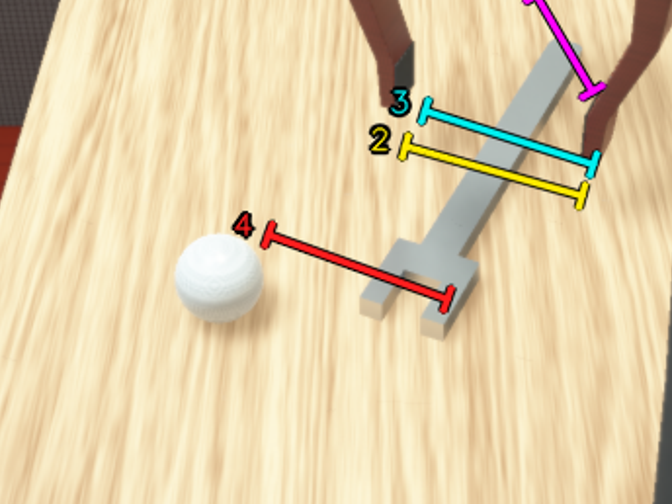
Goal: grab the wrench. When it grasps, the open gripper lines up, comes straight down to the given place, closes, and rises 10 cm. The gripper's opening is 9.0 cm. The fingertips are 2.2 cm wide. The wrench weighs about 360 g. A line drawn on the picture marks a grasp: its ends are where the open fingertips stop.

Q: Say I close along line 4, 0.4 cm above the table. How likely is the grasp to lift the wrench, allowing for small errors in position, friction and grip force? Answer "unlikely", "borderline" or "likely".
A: unlikely
